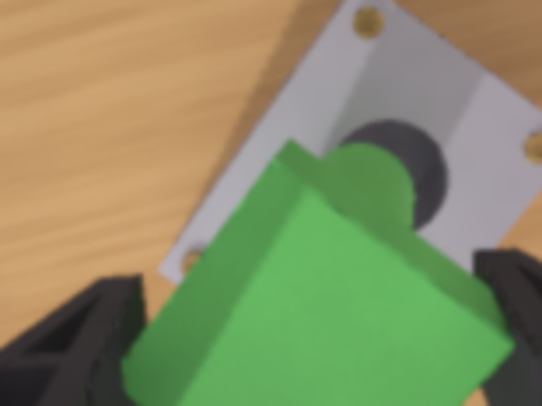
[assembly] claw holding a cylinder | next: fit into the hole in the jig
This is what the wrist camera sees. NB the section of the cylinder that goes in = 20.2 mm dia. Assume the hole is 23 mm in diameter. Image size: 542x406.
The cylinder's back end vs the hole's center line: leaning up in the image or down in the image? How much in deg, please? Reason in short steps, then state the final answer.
Leading end at (359, 195)
50 mm back along its center line: (335, 270)
If it were straight, that would be at (364, 276)
The difference has a component of 5.7 px up in the image
At about 6.8 px/mm, that's 5.7 / 6.8 = 0.8 mm
Its back end leans asin(0.8 / 50) = 1° that way, so its leading end points down in the image
So: Up, 1 deg
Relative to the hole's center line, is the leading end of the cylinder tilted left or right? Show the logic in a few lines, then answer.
Leading end at (359, 195)
50 mm back along its center line: (335, 270)
If it were straight, that would be at (364, 276)
The difference has a component of 29.6 px left
At about 7.14 px/mm, that's 29.6 / 7.14 = 4.1 mm
Its back end leans asin(4.1 / 50) = 5° that way, so its leading end points right
So: Right
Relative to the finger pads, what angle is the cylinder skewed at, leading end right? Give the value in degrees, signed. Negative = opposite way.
+7
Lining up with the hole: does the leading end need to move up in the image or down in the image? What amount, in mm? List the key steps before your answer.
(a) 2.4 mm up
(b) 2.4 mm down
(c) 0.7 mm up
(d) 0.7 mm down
Leading end at (359, 195), hole at (387, 180)
Gap along the axis ≈ 2.5 mm
Pushed straight in, it lands at (359, 192)
Its miss has a component of 12.6 px down in the image
Scale that way ≈ 5.19 px/mm
Offset = 12.6 / 5.19 = 2.4 mm
So: a
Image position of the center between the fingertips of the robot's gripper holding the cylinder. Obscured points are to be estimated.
(311, 326)
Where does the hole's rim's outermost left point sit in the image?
(326, 179)
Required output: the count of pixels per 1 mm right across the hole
5.3
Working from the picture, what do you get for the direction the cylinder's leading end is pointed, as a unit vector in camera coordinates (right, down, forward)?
[0.14, -0.27, 0.95]
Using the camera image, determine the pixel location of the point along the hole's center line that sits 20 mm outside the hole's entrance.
(392, 205)
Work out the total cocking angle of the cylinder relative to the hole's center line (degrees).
5 deg
